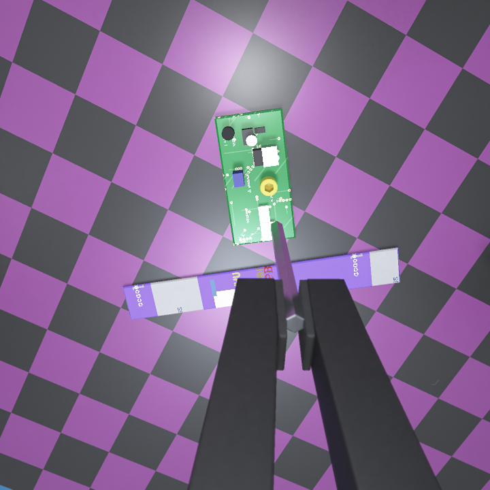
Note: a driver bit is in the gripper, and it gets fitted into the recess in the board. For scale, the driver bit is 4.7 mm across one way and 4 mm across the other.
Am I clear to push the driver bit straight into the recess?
Not yet. Twist the driver bit 8.4 degrees counterclockwise, as seen from its tail end. Then slide it straight in.
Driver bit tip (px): (276, 226)
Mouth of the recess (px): (268, 187)
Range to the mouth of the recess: 24.3 cm
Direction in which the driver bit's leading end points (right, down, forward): [0.00, -0.33, 0.95]
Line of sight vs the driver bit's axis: 17.3 degrees
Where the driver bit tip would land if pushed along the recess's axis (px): (269, 187)
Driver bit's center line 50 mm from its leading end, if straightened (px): (286, 281)
